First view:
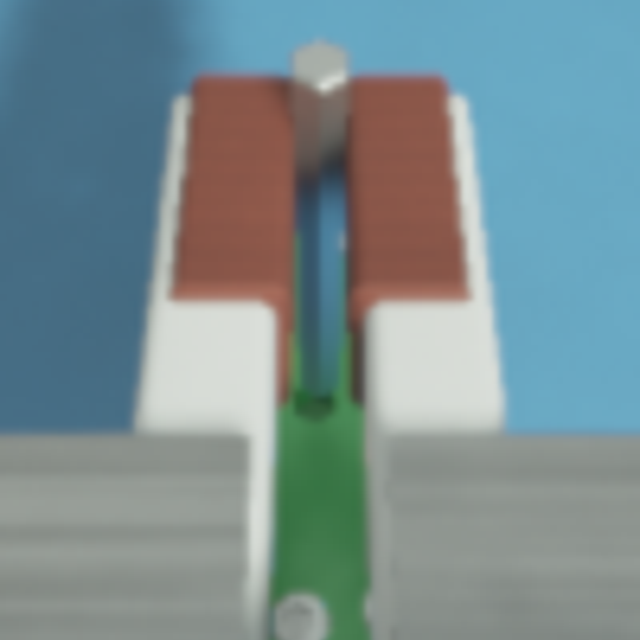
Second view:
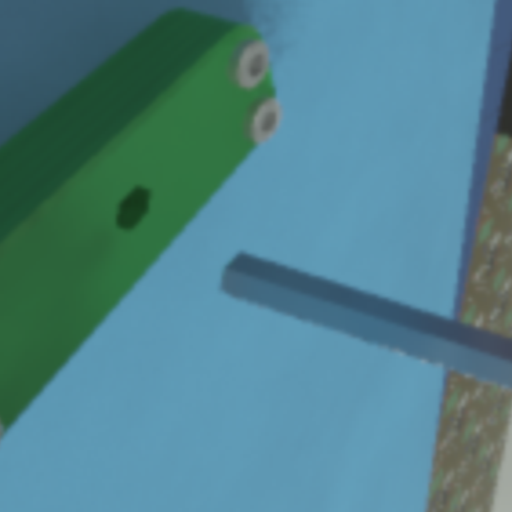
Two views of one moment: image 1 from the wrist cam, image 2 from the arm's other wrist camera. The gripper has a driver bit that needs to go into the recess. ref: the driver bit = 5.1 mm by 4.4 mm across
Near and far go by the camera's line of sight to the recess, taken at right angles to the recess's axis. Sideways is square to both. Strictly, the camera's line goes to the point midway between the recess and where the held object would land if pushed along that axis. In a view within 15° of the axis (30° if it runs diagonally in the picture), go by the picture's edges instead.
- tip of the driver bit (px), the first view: (319, 377)
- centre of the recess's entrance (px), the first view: (314, 401)
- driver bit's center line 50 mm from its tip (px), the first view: (319, 141)
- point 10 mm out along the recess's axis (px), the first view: (314, 368)
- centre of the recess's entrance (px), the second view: (133, 208)
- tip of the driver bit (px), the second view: (232, 272)
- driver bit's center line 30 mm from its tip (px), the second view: (487, 356)
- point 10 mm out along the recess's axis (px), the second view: (208, 232)
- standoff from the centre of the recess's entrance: 15.7 mm
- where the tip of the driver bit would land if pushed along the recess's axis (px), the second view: (111, 233)
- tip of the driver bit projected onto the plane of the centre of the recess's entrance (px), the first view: (319, 429)
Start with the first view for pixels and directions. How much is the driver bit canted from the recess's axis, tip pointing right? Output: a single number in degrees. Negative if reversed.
0
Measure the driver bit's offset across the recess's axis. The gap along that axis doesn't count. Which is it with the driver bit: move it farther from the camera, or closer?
Move it farther from the camera, 3.5 mm.
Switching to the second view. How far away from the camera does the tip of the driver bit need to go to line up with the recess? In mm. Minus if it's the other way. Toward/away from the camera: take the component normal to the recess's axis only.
1.5
